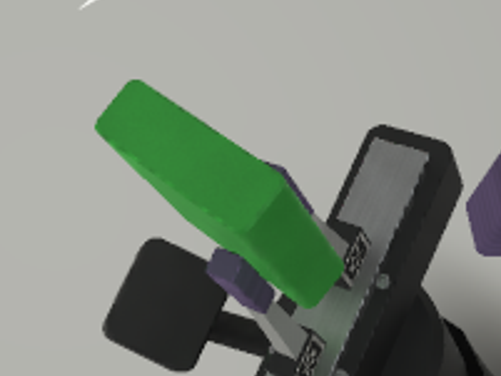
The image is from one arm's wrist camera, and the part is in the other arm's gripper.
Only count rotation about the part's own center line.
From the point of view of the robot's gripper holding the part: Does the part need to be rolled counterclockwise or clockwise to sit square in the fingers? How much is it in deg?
Clockwise, 15°
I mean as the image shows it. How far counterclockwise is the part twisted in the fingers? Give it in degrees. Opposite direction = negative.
-15
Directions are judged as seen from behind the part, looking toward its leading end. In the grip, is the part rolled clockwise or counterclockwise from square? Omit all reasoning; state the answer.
Counterclockwise
